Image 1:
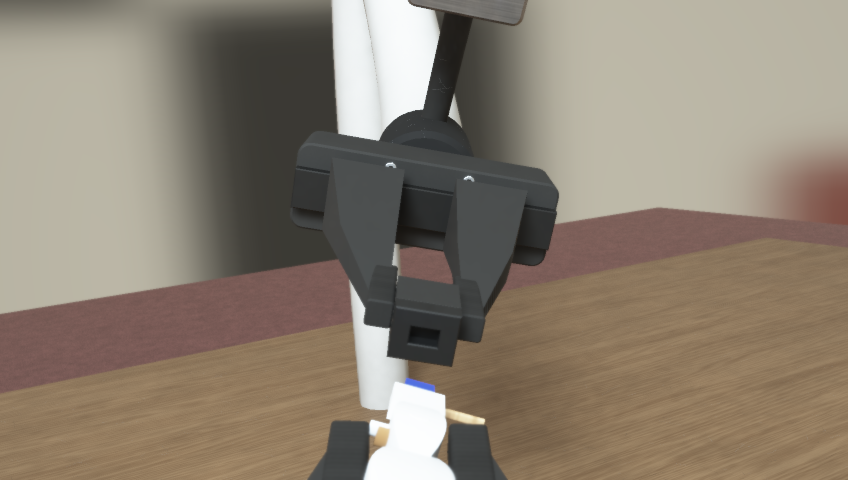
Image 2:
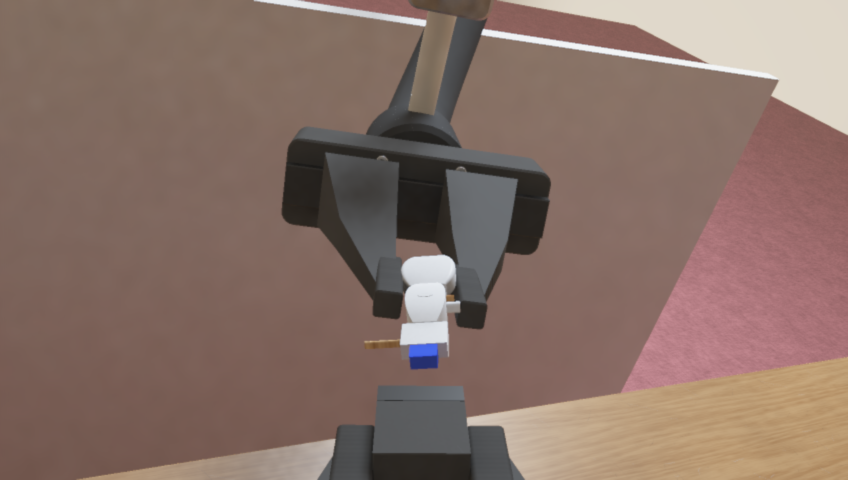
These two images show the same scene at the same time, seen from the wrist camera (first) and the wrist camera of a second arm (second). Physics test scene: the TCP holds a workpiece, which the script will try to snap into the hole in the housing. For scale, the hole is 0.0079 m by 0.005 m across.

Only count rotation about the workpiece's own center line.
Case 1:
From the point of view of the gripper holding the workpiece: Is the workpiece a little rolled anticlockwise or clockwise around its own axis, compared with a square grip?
Clockwise
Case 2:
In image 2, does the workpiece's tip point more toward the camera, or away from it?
Toward
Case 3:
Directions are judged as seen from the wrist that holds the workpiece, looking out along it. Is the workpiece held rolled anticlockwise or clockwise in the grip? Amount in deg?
Clockwise, 14 degrees
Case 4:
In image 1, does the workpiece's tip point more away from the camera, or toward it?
Away
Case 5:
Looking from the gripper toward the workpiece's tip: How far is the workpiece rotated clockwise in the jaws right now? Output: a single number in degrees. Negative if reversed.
14
